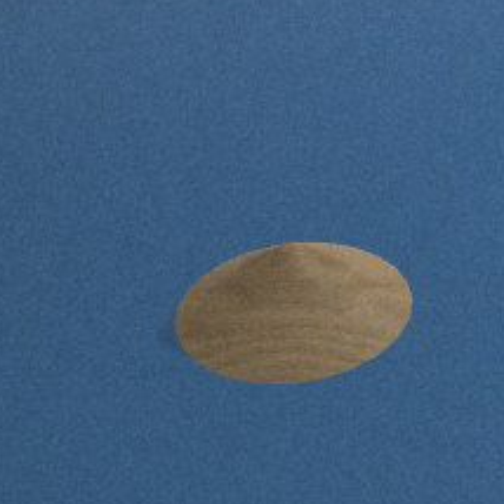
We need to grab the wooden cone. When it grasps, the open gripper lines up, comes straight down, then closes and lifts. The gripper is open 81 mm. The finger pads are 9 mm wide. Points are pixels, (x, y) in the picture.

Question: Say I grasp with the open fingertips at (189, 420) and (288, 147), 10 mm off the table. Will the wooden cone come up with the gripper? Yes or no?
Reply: No
